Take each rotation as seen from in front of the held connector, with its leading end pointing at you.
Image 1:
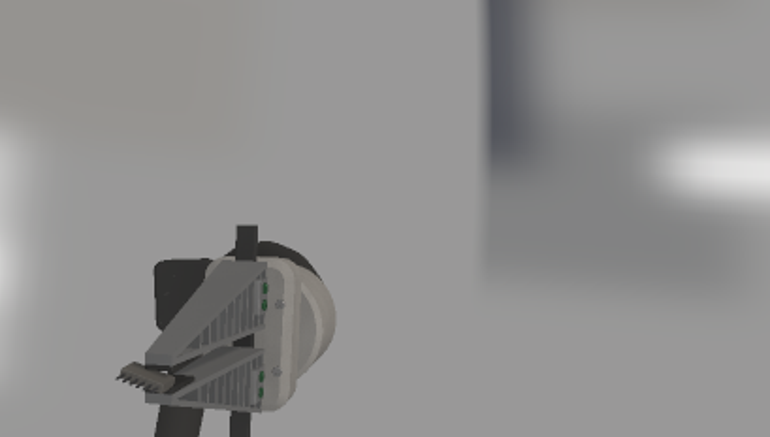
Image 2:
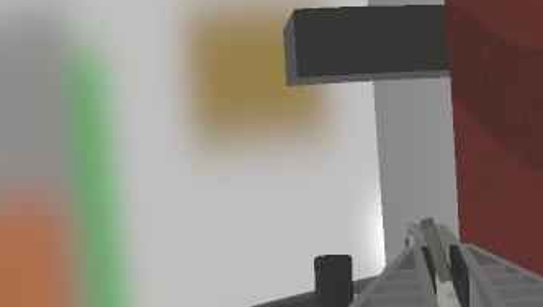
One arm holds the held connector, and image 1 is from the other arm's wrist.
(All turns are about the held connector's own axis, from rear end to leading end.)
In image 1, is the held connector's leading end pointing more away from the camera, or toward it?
Toward
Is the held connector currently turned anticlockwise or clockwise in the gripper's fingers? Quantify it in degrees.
Clockwise, 16.7 degrees
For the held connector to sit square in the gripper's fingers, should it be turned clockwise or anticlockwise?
Anticlockwise
